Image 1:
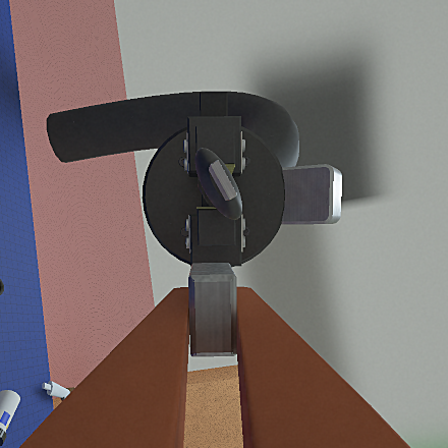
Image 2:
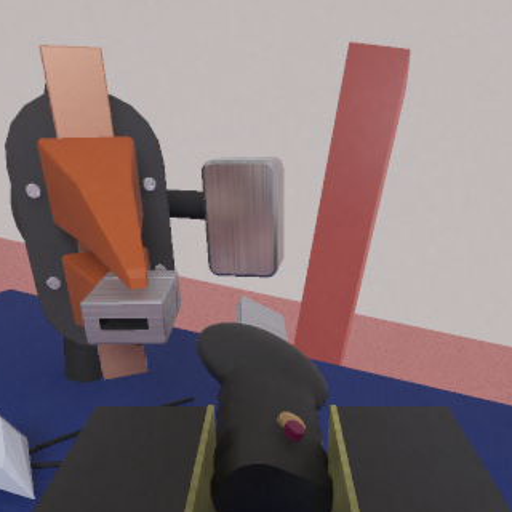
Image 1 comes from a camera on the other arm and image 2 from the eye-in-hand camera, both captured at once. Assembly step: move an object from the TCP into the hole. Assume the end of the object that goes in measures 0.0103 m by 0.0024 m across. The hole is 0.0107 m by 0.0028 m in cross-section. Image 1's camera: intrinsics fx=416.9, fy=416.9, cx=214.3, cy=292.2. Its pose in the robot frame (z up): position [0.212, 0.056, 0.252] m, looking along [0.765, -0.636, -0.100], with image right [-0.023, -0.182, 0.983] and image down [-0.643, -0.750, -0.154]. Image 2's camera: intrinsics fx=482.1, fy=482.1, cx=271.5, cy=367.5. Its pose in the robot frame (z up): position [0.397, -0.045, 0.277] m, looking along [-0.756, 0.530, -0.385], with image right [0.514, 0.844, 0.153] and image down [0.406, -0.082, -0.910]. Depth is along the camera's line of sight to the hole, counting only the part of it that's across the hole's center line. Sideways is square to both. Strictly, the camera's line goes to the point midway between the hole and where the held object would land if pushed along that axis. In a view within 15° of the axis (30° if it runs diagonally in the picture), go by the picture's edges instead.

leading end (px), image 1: (224, 179)
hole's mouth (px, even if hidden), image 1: (211, 296)
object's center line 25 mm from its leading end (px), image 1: (218, 184)
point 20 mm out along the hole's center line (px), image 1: (210, 284)
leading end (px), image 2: (260, 310)
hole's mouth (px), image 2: (124, 324)
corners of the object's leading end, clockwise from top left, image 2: (242, 295), (282, 315), (277, 324), (237, 304)
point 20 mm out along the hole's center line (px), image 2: (97, 367)
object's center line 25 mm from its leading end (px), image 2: (264, 367)
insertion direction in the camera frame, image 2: [-0.02, -0.48, 0.88]
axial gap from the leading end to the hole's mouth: 1.8 mm
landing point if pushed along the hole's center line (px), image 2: (260, 306)
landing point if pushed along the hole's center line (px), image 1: (224, 179)

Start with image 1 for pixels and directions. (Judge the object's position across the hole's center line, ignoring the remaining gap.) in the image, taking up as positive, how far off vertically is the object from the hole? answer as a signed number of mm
+30.2 mm

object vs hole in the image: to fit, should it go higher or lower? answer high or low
low

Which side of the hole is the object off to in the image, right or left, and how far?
Right, 3.4 mm

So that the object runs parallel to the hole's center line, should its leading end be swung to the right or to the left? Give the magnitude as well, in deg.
1.1 degrees left

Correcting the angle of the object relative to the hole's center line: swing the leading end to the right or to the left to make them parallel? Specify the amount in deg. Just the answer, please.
1.1 degrees left

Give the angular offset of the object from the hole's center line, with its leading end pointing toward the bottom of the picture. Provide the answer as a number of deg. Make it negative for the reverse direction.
1.4

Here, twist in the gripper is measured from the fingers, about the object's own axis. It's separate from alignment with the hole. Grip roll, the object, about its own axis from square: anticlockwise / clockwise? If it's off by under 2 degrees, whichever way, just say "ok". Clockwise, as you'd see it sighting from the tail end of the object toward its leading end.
clockwise

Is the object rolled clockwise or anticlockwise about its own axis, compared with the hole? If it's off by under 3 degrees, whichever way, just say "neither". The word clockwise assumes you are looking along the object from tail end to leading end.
clockwise

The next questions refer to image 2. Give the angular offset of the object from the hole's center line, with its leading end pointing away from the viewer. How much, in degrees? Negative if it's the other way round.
-0.5
